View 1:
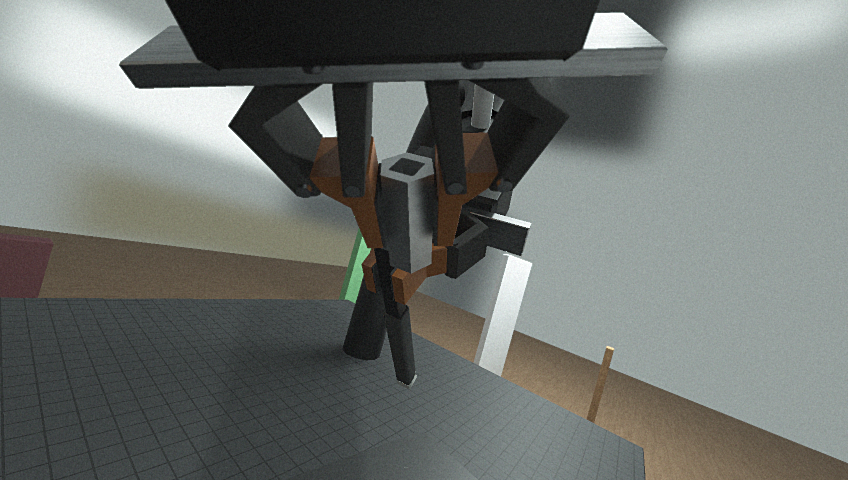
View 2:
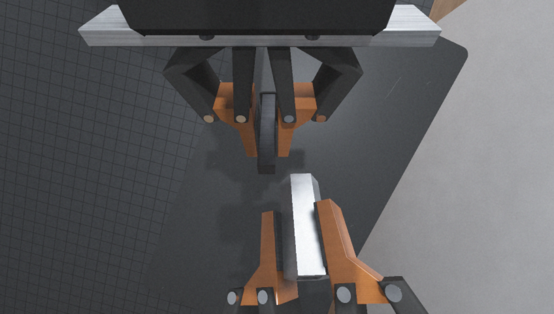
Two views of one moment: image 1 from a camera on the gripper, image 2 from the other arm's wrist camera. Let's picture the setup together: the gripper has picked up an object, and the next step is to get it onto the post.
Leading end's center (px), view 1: [410, 256]
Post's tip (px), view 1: [385, 242]
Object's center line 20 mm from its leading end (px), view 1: [409, 222]
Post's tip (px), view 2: [266, 169]
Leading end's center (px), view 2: [298, 182]
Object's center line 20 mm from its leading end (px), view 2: [302, 217]
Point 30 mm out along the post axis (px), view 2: [264, 226]
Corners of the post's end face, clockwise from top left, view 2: [256, 164], [275, 164], [275, 174], [258, 174]
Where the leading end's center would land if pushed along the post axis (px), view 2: [298, 176]
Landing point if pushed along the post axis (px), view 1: [410, 262]

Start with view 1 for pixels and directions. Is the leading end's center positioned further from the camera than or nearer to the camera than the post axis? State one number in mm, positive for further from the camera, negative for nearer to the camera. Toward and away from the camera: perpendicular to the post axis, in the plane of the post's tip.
-16

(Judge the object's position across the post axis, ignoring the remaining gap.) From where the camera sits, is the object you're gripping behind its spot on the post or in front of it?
In front

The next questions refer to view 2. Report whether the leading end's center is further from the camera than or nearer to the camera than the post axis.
Further

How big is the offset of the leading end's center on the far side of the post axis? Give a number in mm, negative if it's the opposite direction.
+7
